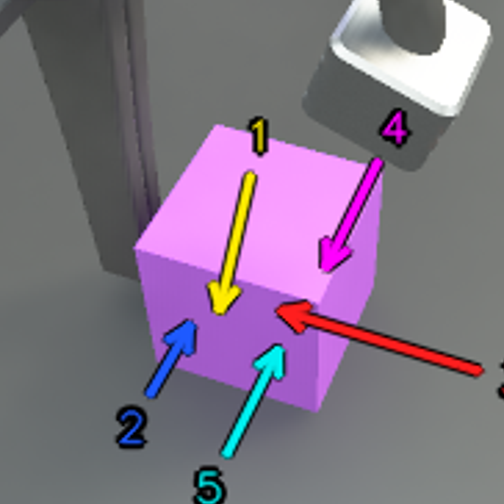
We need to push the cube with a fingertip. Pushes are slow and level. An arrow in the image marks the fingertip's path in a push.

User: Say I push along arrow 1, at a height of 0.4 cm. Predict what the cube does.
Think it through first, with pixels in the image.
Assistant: The push goes from (250, 176) to (219, 309).
In the image, it goes mostly down.
The center of mass is at (266, 268). Projected to the push's height, it's at (268, 313).
The push's line passes left of the center of mass.
Pushing down, left of the center of mass, turns it counterclockwise.
Answer: It slides, and turns counterclockwise by about 30° (seen from above).
